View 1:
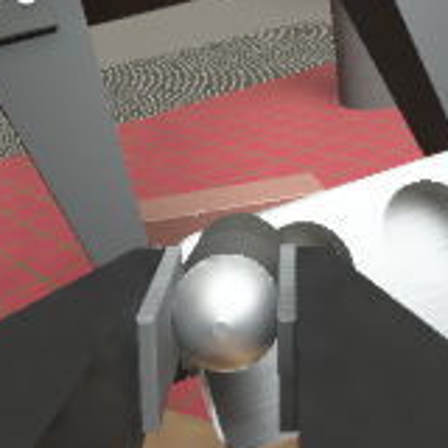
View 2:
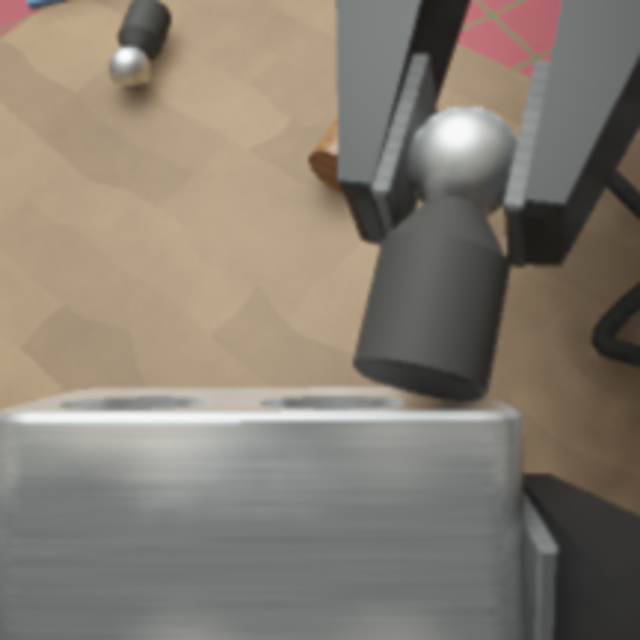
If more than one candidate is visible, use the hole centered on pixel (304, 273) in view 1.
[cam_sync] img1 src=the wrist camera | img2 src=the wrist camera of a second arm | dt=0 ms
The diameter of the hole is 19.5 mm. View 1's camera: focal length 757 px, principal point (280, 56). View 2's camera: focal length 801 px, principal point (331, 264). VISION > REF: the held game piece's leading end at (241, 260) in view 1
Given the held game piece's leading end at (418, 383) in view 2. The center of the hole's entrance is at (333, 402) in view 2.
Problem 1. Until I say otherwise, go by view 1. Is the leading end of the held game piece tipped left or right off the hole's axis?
Right
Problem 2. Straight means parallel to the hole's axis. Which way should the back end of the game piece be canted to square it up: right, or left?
It should be canted right.
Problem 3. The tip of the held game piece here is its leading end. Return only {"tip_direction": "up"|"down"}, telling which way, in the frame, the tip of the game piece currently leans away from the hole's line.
{"tip_direction": "up"}
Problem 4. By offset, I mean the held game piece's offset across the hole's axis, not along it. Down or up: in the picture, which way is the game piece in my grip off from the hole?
up
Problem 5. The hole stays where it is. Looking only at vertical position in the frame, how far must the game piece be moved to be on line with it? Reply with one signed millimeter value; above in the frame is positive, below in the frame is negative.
-2 mm
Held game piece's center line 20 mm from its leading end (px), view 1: (232, 290)
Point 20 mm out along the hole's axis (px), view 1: (325, 265)
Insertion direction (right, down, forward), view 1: [-0.14, 0.33, 0.93]
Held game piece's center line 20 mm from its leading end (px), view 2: (448, 237)
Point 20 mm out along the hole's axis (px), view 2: (332, 251)
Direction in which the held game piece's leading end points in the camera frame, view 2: [-0.24, 0.92, -0.30]
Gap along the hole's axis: 3 mm
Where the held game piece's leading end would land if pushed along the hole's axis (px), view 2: (418, 406)
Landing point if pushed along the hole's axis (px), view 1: (240, 261)
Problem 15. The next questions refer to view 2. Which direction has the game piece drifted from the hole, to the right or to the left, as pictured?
It has drifted to the right.
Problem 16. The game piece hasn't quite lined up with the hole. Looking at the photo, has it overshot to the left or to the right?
It has overshot to the right.
